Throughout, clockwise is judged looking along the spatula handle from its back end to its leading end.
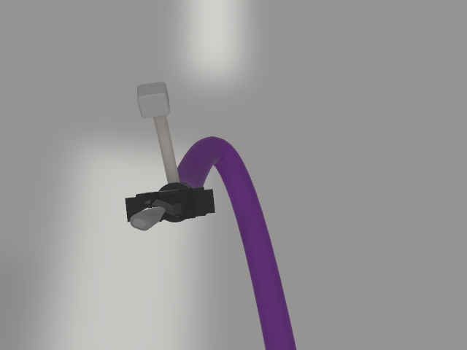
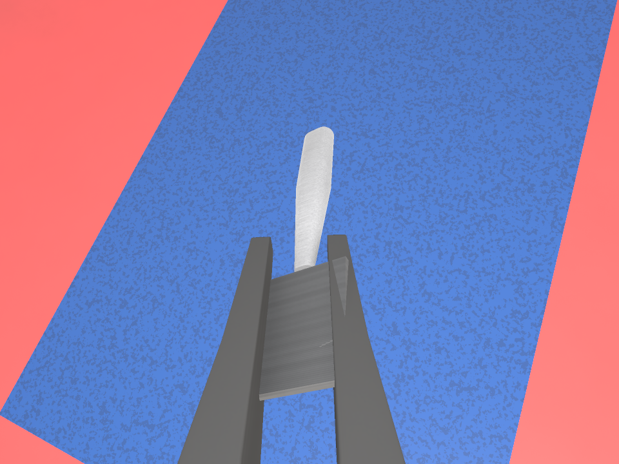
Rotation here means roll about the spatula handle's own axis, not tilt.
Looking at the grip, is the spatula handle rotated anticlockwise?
yes
